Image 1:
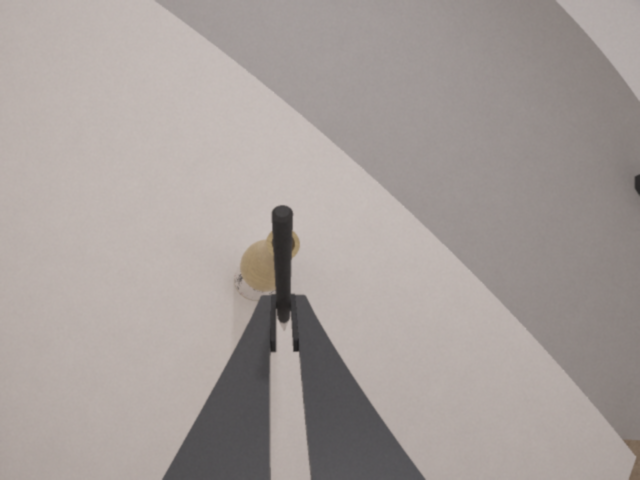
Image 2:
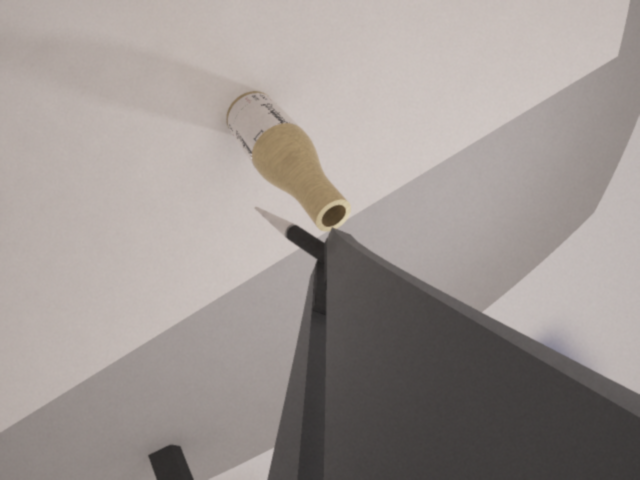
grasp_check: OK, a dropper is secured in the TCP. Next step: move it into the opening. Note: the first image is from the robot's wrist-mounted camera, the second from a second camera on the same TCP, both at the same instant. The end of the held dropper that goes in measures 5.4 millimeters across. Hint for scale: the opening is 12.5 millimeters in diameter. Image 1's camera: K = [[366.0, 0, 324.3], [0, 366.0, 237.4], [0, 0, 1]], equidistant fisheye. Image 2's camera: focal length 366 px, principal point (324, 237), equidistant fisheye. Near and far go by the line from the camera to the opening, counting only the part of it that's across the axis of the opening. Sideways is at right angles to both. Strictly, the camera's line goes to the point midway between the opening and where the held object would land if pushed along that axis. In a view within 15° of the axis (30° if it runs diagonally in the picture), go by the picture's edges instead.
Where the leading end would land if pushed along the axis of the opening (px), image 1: (281, 330)
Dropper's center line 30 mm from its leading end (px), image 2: (320, 250)
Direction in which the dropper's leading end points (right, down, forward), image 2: [-0.75, -0.48, 0.45]

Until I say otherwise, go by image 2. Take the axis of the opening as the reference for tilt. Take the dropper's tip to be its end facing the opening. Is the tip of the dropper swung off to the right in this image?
No.
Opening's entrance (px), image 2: (333, 216)
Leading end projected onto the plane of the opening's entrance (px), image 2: (249, 196)
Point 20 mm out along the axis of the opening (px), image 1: (292, 231)
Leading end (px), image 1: (284, 329)
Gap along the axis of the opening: 7 mm
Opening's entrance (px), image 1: (283, 243)
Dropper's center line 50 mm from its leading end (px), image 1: (283, 285)
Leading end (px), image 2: (255, 207)

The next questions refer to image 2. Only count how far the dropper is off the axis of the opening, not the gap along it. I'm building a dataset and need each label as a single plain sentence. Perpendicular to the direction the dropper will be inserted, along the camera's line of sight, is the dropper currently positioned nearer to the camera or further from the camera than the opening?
It is positioned nearer to the camera.

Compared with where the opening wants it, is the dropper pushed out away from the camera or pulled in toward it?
Pulled in
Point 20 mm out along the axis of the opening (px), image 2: (358, 246)
